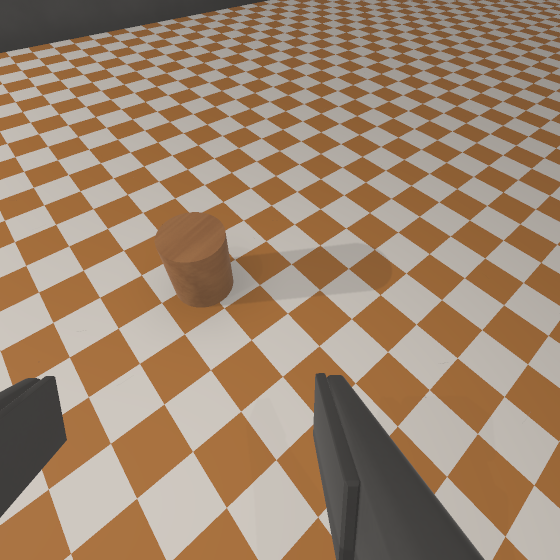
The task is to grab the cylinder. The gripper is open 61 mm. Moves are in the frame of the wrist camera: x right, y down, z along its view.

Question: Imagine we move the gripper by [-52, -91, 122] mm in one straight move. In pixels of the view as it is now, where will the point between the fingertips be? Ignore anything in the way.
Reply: [163, 185]

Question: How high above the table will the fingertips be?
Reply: 61 mm

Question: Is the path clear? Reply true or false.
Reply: true

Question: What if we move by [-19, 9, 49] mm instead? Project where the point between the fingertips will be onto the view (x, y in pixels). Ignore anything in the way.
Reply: [177, 377]

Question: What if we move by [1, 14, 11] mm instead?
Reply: [205, 439]

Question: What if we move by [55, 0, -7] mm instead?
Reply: [429, 418]

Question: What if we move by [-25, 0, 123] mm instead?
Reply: [206, 328]
